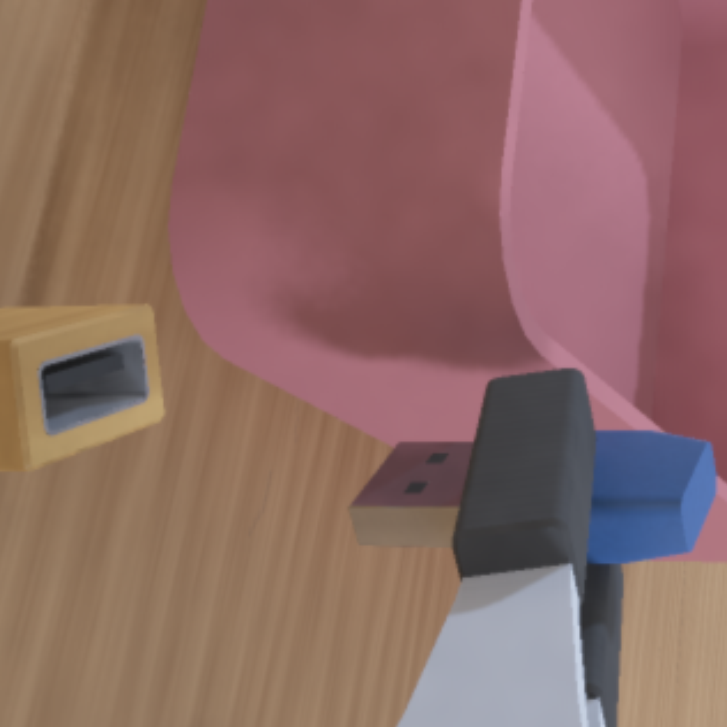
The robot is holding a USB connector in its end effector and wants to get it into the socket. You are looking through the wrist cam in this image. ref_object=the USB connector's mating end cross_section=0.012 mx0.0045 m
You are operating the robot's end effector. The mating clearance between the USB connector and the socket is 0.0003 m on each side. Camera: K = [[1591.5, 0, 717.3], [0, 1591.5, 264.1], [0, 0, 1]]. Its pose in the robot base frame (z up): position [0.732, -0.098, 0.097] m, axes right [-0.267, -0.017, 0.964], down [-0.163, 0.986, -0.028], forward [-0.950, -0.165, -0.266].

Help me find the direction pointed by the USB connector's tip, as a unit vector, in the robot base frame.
[0.00, 0.00, -1.00]
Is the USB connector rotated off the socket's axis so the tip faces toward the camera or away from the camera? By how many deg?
0 deg
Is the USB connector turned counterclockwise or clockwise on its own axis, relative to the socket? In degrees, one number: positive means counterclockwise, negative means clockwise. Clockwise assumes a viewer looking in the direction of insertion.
17
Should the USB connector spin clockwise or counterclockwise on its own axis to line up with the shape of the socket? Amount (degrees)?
17 deg clockwise
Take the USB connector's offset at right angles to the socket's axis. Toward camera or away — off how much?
32.6 mm away from the camera.
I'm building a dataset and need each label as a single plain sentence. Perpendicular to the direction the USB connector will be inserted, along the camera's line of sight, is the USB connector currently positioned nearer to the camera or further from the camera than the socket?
It is positioned further from the camera.
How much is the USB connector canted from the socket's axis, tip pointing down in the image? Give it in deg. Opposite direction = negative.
0
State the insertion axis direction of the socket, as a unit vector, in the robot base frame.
[0.00, 0.00, -1.00]
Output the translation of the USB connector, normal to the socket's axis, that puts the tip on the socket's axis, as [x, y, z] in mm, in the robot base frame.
[33.1, -7.7, 0.0]
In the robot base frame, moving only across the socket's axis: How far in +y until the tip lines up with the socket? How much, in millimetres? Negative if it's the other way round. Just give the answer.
-7.7
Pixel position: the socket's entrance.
(96, 383)
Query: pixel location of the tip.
(378, 492)
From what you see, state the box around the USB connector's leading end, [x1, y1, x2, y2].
[346, 440, 407, 546]
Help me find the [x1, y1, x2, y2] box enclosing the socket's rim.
[39, 337, 146, 432]
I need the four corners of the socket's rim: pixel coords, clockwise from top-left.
(39, 367), (140, 337), (146, 397), (47, 432)
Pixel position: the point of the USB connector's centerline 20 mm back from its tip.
(570, 494)
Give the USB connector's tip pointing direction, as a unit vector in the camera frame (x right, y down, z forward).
[-0.96, 0.03, 0.27]
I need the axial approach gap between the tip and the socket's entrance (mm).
8.2
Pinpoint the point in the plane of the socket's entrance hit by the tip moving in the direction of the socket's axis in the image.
(302, 491)
